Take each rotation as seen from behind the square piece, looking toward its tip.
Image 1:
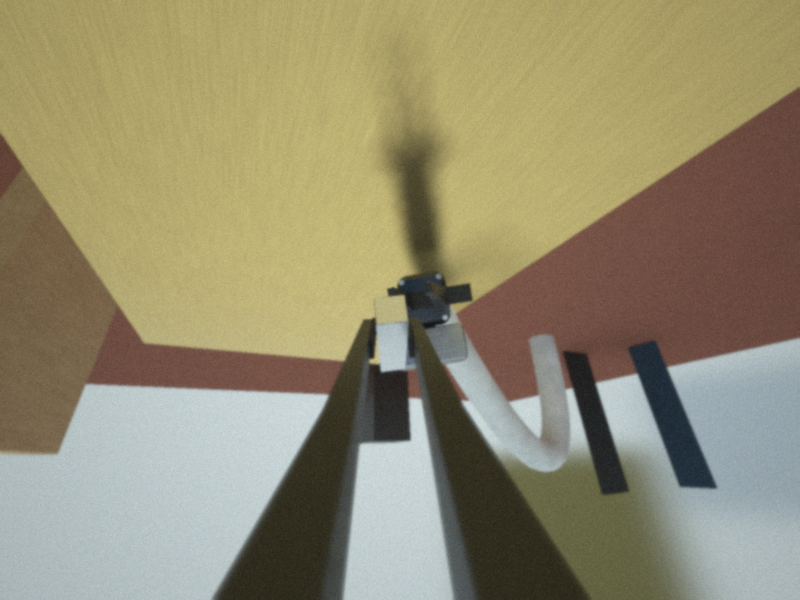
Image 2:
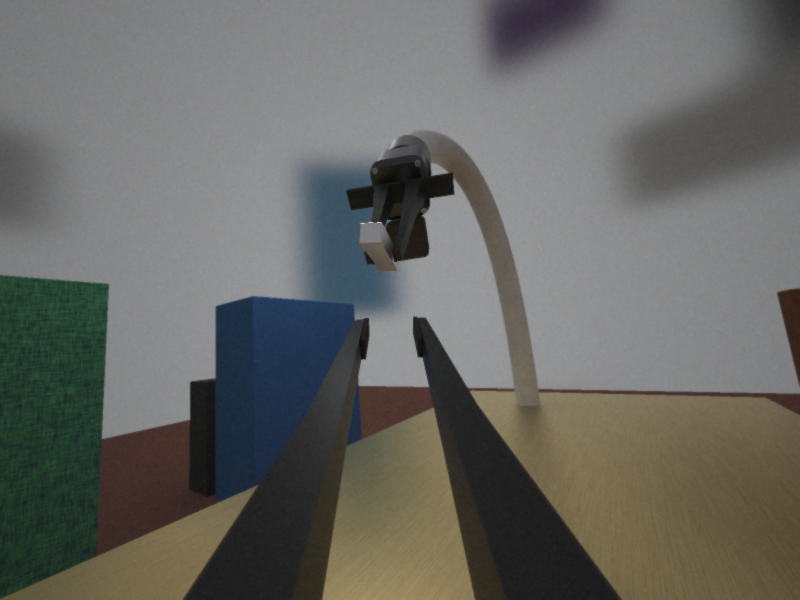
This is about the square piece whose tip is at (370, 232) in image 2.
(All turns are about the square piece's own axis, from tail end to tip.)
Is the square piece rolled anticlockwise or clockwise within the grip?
Anticlockwise
